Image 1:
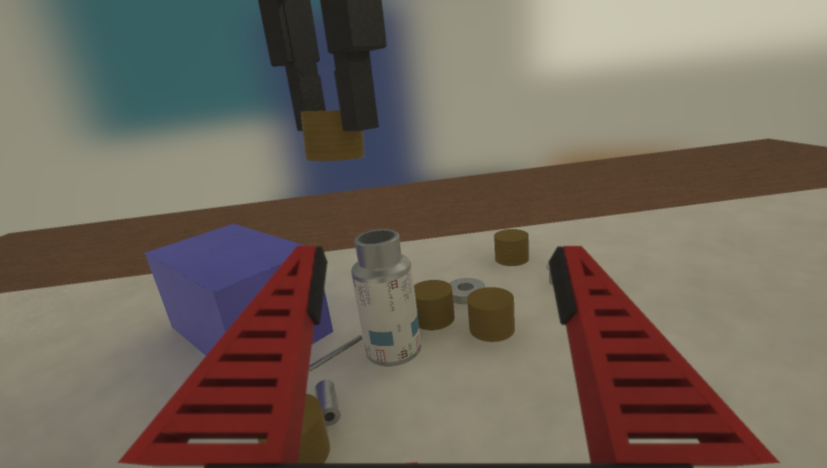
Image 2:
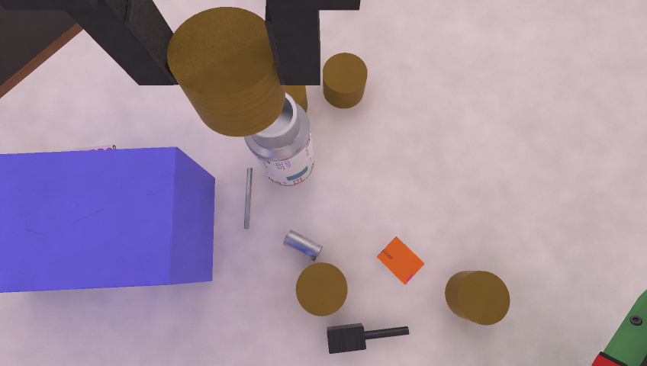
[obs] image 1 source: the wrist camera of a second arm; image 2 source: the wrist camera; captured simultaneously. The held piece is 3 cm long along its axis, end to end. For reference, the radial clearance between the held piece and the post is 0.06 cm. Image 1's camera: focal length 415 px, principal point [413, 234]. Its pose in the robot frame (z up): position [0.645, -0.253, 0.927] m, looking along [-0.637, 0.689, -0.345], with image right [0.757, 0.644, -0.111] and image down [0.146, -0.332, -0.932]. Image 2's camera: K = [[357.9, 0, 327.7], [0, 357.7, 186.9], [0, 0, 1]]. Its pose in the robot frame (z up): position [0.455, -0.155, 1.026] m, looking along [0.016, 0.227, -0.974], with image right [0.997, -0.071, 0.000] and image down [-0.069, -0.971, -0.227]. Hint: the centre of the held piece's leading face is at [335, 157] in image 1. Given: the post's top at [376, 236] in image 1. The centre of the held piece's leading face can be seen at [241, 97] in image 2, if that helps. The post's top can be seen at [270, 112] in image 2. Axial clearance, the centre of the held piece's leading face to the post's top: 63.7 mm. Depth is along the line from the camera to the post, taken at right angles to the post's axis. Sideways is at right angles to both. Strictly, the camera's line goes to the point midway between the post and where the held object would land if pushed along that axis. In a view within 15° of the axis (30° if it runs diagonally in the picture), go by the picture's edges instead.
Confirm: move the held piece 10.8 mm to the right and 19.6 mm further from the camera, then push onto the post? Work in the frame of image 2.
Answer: Not yet. Swing the held piece's tail end 3 degrees to the left and 5 degrees nearer to the camera, pivoting on its bottom. Then make that move, and guide it straight on.
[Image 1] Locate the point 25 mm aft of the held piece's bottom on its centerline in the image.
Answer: [332, 118]
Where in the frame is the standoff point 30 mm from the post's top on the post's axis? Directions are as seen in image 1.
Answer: [370, 198]
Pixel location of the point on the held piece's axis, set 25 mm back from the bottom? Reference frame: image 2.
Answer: [225, 58]
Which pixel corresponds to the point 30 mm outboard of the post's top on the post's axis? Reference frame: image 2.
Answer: [262, 88]
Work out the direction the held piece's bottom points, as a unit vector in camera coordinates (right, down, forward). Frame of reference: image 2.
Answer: [-0.01, 0.33, 0.94]
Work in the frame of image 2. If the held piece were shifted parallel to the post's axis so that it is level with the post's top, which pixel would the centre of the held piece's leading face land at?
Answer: [266, 147]
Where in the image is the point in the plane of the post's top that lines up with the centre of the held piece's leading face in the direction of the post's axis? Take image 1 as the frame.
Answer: [351, 246]
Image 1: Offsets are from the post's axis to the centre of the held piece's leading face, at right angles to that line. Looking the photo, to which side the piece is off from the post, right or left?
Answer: Left
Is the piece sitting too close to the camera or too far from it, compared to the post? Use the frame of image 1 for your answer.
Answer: Too close
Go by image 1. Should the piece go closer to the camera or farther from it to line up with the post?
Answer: Farther
